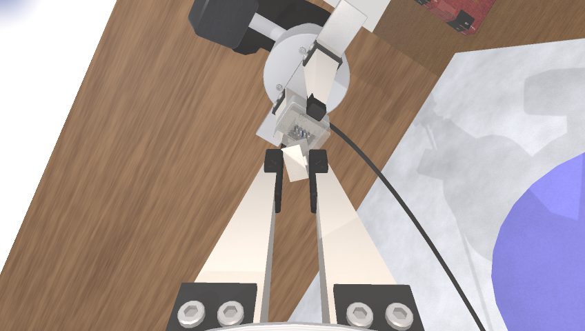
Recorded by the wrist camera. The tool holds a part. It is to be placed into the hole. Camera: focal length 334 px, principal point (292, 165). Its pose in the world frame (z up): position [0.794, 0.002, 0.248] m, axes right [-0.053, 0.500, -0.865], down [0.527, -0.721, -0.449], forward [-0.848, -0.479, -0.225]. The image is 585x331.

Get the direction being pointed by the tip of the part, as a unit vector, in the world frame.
[-0.94, -0.22, -0.25]
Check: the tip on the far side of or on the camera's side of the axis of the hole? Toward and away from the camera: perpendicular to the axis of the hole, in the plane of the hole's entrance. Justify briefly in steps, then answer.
Tip at (302, 153), hole at (301, 135)
Gap along the axis ≈ 21.2 mm
Pushed straight in, it lands at (303, 133)
Its miss has a component of 2.3 px towards the camera
Scale that way ≈ 1.68 px/mm
Offset = 2.3 / 1.68 = 1.4 mm
Answer: camera's side
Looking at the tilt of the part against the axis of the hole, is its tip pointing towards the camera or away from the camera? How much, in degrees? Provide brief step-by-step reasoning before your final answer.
Tip at (302, 153)
20 mm back along its center line: (296, 161)
If it were straight, that would be at (300, 175)
The difference has a component of 12.3 px towards the camera
At about 1.98 px/mm, that's 12.3 / 1.98 = 6.2 mm
Its tail end leans asin(6.2 / 20) = 18° that way, so its tip points away from the camera
Answer: 18 degrees away
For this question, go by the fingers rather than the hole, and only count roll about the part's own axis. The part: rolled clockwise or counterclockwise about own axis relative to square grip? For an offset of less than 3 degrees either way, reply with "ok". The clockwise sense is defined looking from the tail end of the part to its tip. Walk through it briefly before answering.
Across its tip, its midline runs from (298, 140) to (305, 165)
Square in the fingers, that would run from (302, 139) to (302, 166)
So it's rolled about 16° counterclockwise
Answer: counterclockwise
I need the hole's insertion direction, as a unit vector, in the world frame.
[-1.00, 0.00, 0.00]
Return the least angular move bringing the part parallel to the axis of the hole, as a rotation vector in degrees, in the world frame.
[0, 15, -13]
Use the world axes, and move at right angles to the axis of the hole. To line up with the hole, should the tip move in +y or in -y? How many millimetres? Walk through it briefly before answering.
Move right ≈ -0.9 mm, along [0.00, 0.46, -0.89]
Move away from the camera ≈ 1.4 mm, along [0.00, -0.89, -0.46]
y: -0.9 × 0.46 + 1.4 × -0.89 = -1.7 mm
Answer: 1.7 mm -y
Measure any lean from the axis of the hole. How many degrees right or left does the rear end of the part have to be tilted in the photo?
7° right.
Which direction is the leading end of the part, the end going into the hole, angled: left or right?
right
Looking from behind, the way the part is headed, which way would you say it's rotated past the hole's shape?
Clockwise.
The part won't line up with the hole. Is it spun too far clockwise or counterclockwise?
It's spun 40° too far clockwise.
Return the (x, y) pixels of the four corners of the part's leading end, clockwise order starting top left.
(291, 141), (306, 138), (313, 164), (298, 167)
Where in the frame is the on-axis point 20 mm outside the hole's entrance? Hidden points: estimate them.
(300, 154)
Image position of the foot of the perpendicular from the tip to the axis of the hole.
(300, 155)
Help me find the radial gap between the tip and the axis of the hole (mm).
1.7
